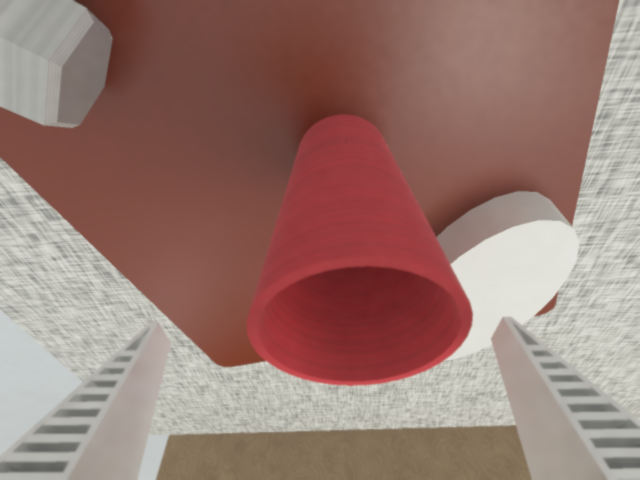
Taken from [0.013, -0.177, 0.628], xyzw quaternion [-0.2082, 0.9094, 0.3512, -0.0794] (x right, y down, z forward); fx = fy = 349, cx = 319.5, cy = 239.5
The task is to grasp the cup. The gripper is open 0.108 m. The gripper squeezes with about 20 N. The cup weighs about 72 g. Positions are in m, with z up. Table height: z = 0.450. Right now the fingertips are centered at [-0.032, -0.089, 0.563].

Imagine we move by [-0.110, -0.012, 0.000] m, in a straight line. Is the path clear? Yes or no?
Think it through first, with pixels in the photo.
Path of the gripper's tip: [329, 330] to [591, 383]
Height above the table: 0.113 m to 0.113 m
After 0.030 m, a finger hits the cup at [251, 343].
Answer: No

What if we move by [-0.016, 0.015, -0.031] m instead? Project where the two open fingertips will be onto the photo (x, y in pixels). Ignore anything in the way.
[219, 297] and [470, 293]

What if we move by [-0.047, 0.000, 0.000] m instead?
[295, 363] and [593, 360]

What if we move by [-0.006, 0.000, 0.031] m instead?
[147, 439] and [556, 436]
